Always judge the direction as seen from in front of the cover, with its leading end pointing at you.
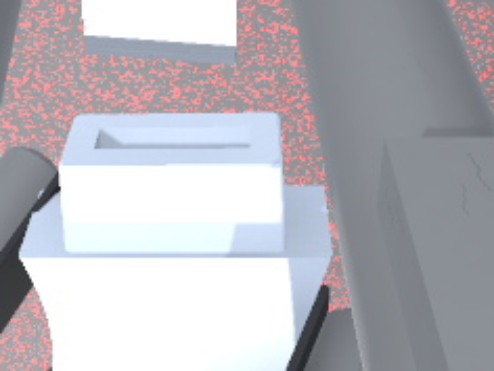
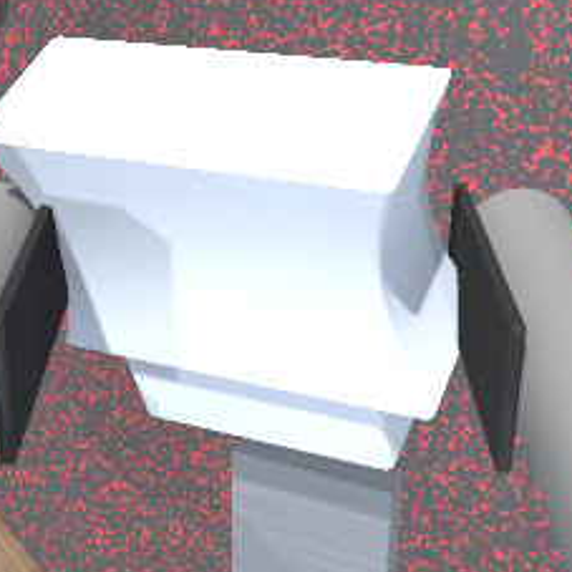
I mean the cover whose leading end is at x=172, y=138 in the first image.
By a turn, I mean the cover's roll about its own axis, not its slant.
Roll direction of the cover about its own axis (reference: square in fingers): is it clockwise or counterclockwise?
Counterclockwise

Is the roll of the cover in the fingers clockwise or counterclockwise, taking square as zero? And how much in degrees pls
Counterclockwise, 23.1°
